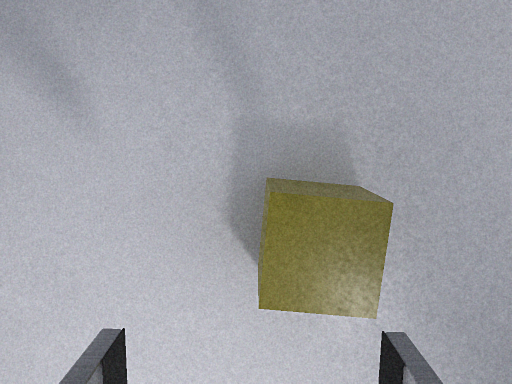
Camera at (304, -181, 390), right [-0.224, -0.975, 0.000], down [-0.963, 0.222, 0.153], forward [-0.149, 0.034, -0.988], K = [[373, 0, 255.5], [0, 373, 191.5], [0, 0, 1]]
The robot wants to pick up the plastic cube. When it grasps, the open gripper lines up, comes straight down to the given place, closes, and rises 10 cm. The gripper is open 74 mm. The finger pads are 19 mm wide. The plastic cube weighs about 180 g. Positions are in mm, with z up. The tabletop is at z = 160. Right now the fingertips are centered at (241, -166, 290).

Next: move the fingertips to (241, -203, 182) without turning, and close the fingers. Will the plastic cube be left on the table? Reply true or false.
false

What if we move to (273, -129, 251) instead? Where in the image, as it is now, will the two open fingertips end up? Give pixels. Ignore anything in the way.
(45, 242) and (236, 244)

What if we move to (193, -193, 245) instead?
(254, 381) and (427, 383)

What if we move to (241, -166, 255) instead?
(157, 303) and (349, 305)

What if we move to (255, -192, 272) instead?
(209, 270) and (432, 273)

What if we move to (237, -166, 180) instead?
(192, 251) and (318, 253)

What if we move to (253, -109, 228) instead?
(44, 279) and (207, 281)

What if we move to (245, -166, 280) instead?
(133, 325) and (366, 328)

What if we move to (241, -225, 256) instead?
(307, 271) and (503, 274)
